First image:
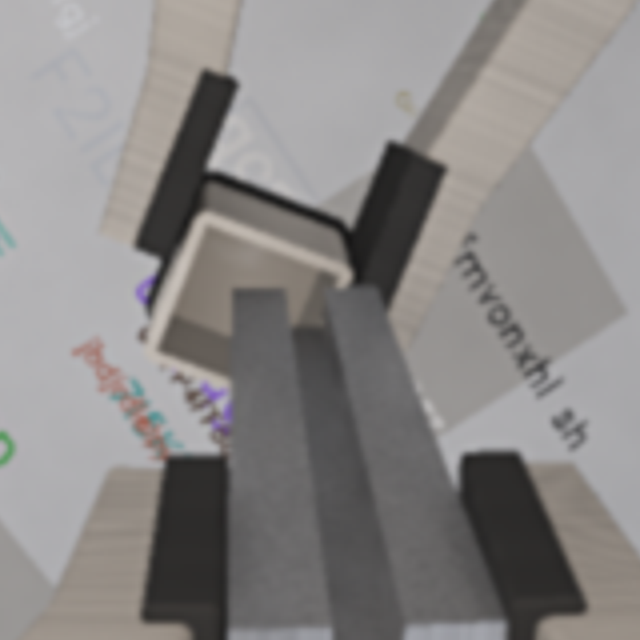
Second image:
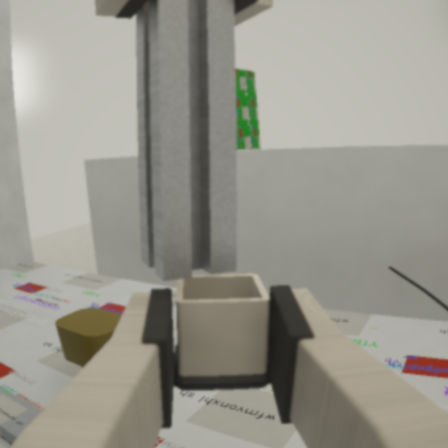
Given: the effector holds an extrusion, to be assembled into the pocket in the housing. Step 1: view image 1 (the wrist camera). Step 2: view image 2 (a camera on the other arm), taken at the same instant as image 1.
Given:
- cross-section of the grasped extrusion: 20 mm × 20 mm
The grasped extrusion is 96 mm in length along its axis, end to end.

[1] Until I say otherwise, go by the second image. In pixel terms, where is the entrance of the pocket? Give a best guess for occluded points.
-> (220, 286)
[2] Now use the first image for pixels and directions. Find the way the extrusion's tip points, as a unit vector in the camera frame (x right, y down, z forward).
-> [-0.04, -0.19, 0.98]
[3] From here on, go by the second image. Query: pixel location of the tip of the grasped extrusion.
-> (186, 265)
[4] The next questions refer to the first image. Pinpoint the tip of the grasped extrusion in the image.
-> (304, 356)
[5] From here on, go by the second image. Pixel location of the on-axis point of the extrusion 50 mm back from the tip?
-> (183, 79)
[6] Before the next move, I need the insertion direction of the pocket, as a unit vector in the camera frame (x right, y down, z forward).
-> [0.02, 0.99, 0.13]
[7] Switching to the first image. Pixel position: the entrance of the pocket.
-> (247, 314)
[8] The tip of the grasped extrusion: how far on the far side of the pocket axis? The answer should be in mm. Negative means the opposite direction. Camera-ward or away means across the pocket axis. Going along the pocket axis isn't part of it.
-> 4.9
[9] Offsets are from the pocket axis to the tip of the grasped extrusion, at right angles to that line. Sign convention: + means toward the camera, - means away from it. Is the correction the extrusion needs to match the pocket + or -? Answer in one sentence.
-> The correction is +.
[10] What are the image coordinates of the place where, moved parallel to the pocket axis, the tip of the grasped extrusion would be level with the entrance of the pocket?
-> (302, 343)
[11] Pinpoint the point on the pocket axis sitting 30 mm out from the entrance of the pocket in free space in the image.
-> (246, 386)
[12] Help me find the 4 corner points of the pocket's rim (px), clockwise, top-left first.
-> (206, 223), (340, 275), (286, 400), (155, 351)
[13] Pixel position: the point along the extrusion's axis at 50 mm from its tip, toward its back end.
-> (326, 499)
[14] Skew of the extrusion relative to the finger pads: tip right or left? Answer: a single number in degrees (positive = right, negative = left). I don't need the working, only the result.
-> -1
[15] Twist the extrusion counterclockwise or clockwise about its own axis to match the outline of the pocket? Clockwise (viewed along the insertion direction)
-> clockwise
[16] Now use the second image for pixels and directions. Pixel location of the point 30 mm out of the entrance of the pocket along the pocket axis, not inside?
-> (219, 176)
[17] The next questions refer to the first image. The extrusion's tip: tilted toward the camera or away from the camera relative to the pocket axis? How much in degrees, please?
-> away, 1°
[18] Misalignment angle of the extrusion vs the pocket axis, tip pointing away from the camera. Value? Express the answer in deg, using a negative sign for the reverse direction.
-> 1
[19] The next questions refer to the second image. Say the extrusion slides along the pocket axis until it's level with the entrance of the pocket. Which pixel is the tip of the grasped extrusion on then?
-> (187, 286)
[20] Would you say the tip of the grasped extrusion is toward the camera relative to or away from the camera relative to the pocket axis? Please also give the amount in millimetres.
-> away, 0.9 mm
